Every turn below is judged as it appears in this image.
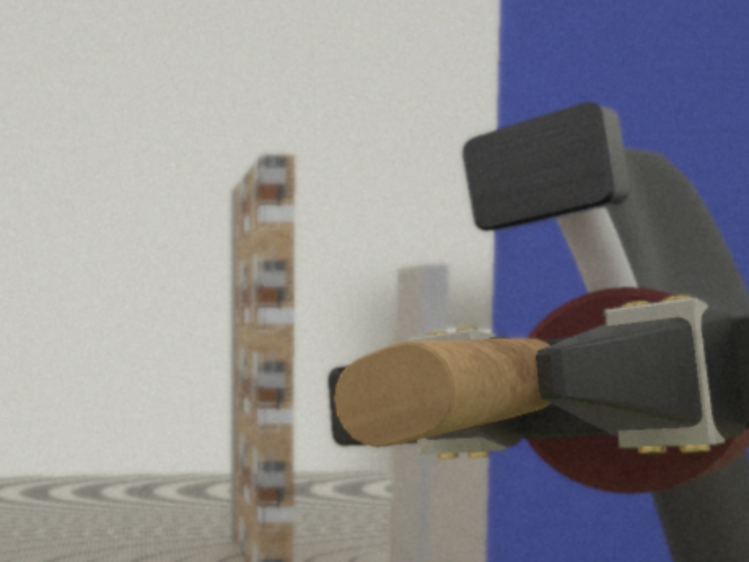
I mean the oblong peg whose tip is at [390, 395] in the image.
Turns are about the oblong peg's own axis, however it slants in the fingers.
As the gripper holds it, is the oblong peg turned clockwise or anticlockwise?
anticlockwise
